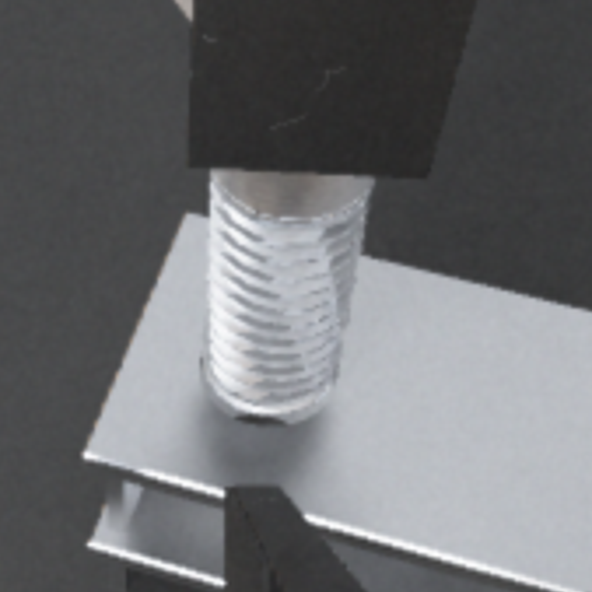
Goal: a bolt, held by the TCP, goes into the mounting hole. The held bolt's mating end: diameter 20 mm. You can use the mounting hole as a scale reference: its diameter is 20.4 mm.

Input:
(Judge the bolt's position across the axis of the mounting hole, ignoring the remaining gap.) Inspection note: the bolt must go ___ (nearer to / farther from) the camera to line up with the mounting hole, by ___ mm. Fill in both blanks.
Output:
Farther from, 1.2 mm
